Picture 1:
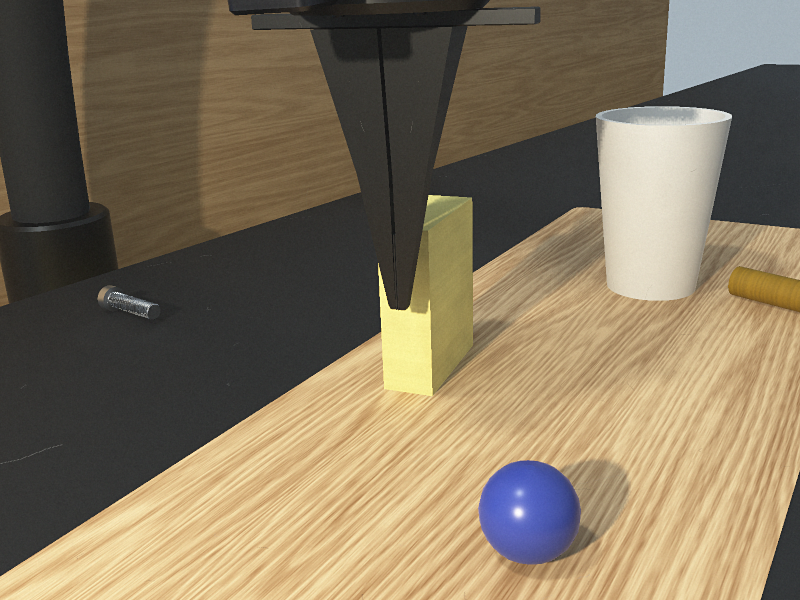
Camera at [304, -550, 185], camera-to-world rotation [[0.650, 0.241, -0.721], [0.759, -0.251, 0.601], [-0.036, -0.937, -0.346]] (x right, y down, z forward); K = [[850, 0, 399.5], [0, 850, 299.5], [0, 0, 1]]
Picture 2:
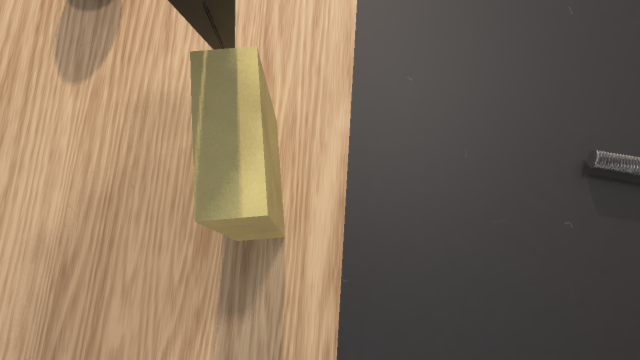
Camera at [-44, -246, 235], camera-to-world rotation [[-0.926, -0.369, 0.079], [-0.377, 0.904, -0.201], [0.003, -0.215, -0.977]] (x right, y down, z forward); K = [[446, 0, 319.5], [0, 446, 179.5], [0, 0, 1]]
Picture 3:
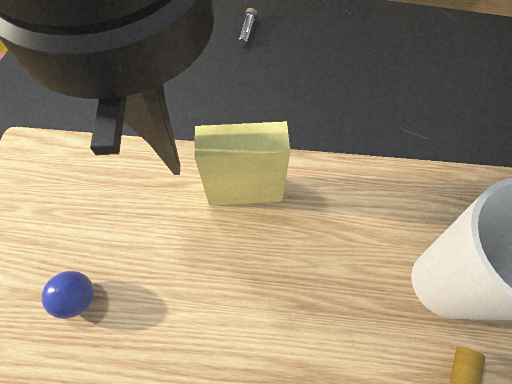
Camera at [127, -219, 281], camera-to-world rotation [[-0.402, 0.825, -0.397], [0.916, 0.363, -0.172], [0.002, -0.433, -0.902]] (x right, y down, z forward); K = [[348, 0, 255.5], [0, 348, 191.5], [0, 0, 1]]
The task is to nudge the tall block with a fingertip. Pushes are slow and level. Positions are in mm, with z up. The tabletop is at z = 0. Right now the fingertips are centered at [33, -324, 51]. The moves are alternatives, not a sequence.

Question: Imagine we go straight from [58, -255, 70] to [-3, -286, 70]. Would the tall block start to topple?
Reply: Yes.

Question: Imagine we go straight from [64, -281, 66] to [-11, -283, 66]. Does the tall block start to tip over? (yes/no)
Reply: yes

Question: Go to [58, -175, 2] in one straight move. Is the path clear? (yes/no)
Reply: no

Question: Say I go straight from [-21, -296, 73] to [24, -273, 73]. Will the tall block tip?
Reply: Yes.

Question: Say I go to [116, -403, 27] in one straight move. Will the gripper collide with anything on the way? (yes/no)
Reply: no

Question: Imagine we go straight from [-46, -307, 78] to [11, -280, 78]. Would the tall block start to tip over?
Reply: Yes

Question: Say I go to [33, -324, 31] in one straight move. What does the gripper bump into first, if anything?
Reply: Nothing

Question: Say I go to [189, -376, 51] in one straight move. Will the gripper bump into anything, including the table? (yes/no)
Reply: no
